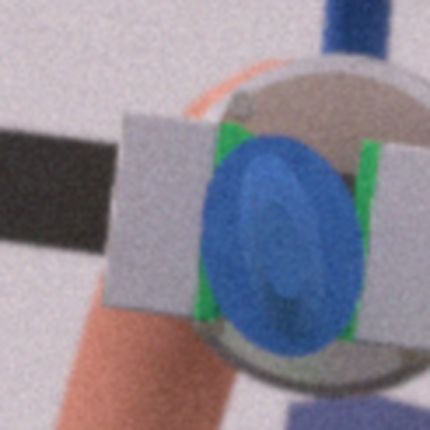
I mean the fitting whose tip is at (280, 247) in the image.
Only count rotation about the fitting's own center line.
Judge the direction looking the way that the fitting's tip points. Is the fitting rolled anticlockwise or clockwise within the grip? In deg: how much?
Clockwise, 19°
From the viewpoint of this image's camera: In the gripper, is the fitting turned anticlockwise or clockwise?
Anticlockwise
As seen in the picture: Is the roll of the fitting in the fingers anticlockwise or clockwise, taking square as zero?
Anticlockwise
